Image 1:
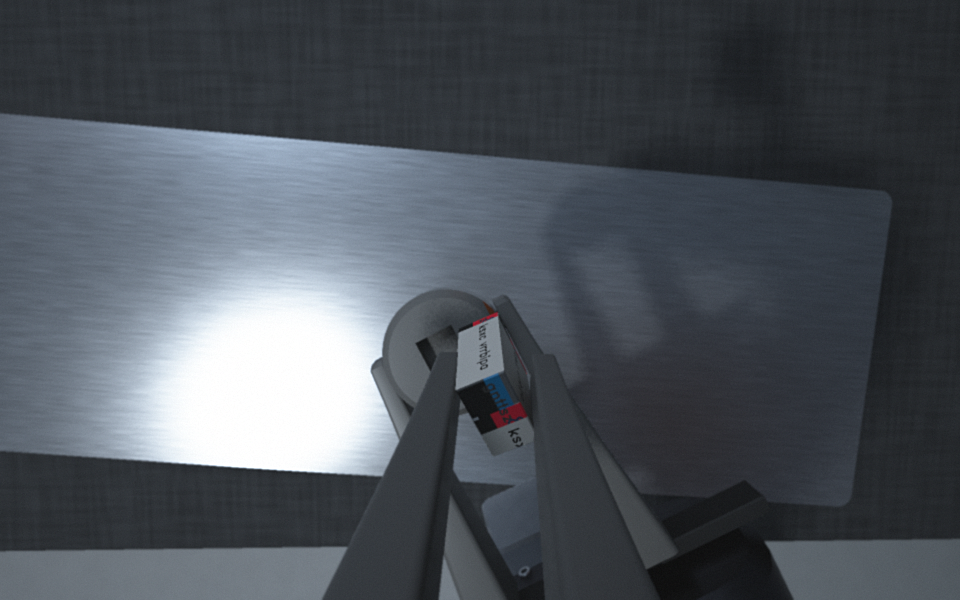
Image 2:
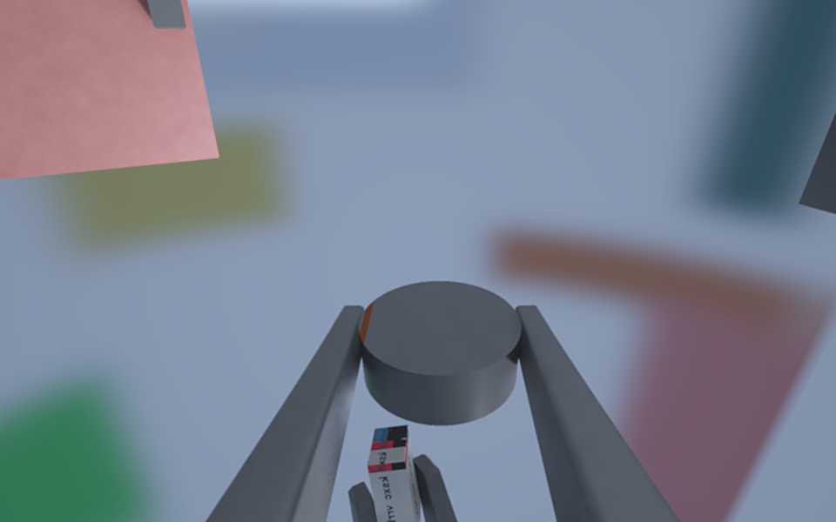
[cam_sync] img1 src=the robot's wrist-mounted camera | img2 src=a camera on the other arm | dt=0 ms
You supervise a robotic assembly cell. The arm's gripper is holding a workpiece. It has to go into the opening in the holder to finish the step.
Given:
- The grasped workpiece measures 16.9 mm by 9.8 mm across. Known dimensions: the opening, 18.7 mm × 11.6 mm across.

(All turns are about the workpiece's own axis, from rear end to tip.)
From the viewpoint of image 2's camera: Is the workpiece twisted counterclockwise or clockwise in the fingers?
clockwise
